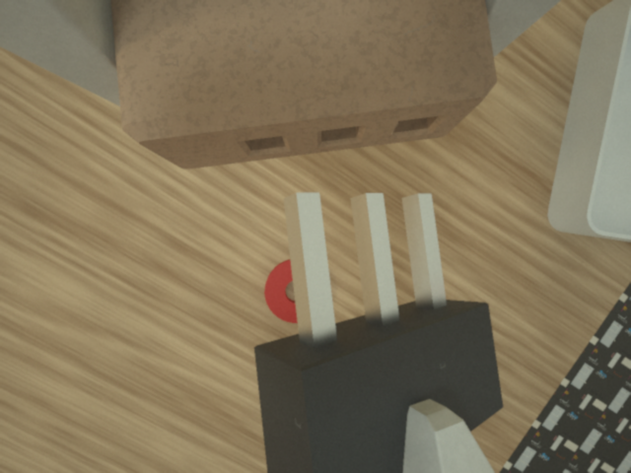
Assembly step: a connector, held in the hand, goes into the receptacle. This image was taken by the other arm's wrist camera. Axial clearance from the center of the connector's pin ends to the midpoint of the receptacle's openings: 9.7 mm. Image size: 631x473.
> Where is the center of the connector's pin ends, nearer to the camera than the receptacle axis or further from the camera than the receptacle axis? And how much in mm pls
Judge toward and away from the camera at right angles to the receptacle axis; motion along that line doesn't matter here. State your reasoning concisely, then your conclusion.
Leading end at (366, 195), receptacle at (340, 137)
Gap along the axis ≈ 9.7 mm
Pushed straight in, it lands at (358, 135)
Its miss has a component of 1.2 px further from the camera
Scale that way ≈ 2.21 px/mm
Offset = 1.2 / 2.21 = 0.5 mm
Answer: 0.5 mm further
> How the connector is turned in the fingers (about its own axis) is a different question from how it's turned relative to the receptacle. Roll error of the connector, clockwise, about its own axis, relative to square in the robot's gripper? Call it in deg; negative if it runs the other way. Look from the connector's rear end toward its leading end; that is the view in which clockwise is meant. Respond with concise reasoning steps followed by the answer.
Across its leading end, its midline runs from (289, 195) to (422, 195)
Square in the fingers, that would run from (282, 199) to (433, 192)
So it's rolled about 10° clockwise
Answer: 10
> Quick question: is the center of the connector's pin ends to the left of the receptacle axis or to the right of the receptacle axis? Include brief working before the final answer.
Leading end at (366, 195), receptacle at (340, 137)
Gap along the axis ≈ 9.7 mm
Pushed straight in, it lands at (358, 135)
Its miss has a component of 18.5 px to the right
Scale that way ≈ 6.38 px/mm
Offset = 18.5 / 6.38 = 2.9 mm
Answer: Right
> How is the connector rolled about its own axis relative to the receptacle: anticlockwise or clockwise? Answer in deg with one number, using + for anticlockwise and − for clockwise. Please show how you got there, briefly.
Across its leading end, its midline runs from (289, 195) to (422, 195)
Matched to the receptacle, that would run from (279, 206) to (454, 184)
So it's rolled about 35° clockwise
Answer: -35
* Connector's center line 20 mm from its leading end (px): (382, 323)
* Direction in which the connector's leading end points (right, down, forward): [-0.12, -0.99, 0.05]
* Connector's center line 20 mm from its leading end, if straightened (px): (382, 323)
